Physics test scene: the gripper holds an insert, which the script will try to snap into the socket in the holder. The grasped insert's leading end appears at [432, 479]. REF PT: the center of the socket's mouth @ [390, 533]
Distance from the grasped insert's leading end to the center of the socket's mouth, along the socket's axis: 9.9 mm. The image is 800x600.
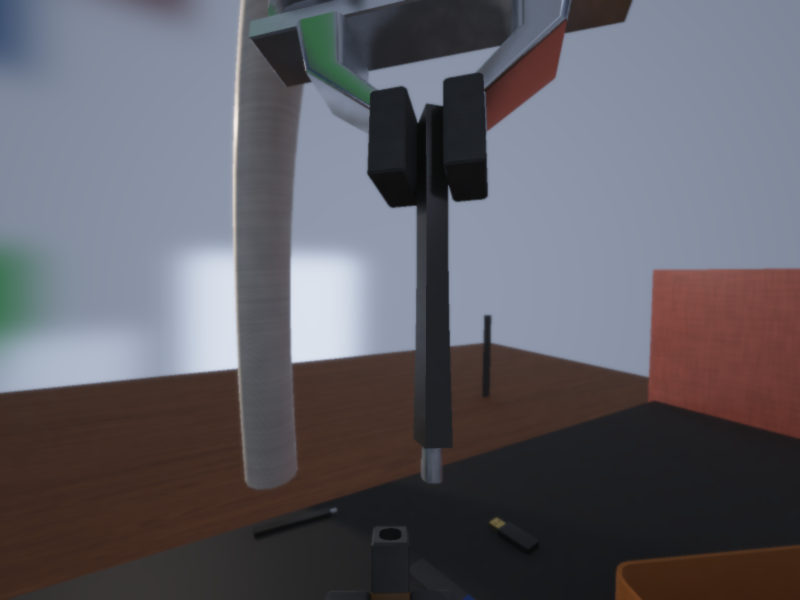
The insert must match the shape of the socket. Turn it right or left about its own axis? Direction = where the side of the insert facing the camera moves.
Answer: Left
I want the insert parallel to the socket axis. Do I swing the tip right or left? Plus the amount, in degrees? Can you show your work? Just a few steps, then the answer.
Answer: Tip at [432, 479]
50 mm back along its center line: [431, 238]
If it were straight, that would be at [427, 239]
The difference has a component of 4.4 px right
At about 4.45 px/mm, that's 4.4 / 4.45 = 1.0 mm
Its back end leans asin(1.0 / 50) = 1° that way, so its tip points left
Answer: Right, 1°
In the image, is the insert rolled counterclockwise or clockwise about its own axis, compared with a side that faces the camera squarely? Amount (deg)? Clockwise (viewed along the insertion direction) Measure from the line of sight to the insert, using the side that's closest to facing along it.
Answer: Counterclockwise, 17°
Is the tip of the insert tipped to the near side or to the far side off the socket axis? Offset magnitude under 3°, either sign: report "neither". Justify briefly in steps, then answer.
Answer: Tip at [432, 479]
50 mm back along its center line: [431, 238]
If it were straight, that would be at [427, 239]
The difference has a component of 2.0 px to the near side
At about 1.61 px/mm, that's 2.0 / 1.61 = 1.2 mm
Its back end leans asin(1.2 / 50) = 1° that way, so its tip points to the far side
Answer: neither
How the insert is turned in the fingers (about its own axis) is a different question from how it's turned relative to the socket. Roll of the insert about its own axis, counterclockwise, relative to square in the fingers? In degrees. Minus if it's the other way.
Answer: +26
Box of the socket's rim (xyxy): [379, 528, 401, 540]
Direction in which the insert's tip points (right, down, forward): [-0.02, 0.98, -0.20]
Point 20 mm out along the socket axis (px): [390, 424]
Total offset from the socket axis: 8.2 mm
